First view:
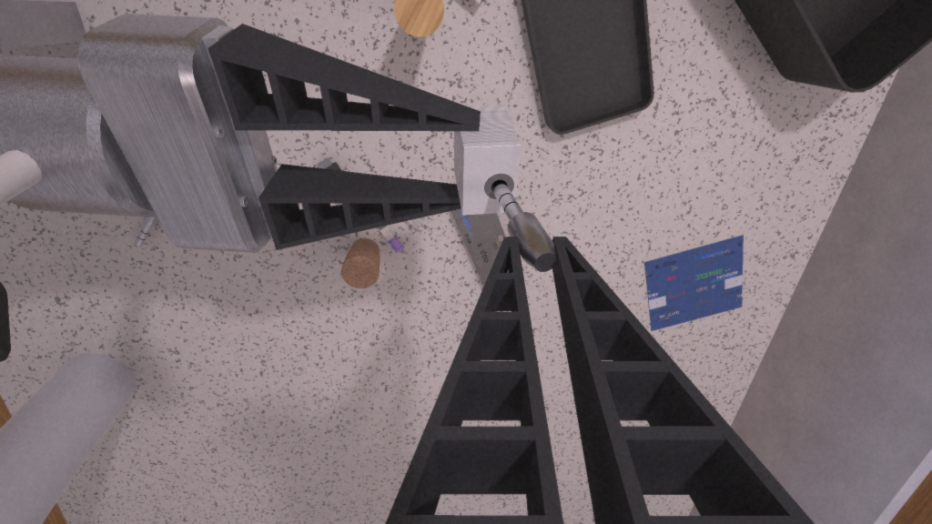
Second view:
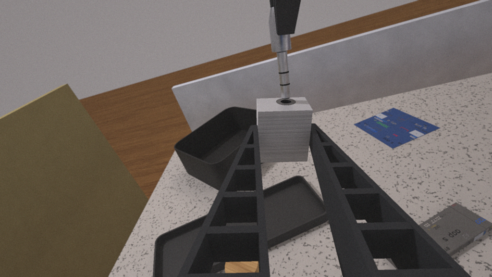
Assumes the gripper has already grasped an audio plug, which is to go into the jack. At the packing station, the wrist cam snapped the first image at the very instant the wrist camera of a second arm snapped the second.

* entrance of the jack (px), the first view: [499, 186]
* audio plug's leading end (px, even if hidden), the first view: [500, 190]
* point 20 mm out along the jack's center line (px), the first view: [507, 215]
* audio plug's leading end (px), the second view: [286, 98]
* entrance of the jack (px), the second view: [285, 101]
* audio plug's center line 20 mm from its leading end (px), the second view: [283, 67]
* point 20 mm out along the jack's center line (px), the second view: [287, 71]
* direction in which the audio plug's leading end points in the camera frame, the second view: [0.16, 0.90, 0.40]
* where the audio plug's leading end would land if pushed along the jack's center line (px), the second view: [286, 101]
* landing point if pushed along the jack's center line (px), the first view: [499, 187]

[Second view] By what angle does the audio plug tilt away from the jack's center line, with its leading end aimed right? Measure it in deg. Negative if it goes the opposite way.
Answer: 8

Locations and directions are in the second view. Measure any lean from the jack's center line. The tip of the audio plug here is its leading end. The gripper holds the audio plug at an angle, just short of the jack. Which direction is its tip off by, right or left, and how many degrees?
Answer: Right, 8 degrees

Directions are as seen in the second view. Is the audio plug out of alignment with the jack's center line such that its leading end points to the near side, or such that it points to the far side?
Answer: near side

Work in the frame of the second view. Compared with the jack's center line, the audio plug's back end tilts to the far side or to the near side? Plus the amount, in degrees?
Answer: 4 deg to the far side
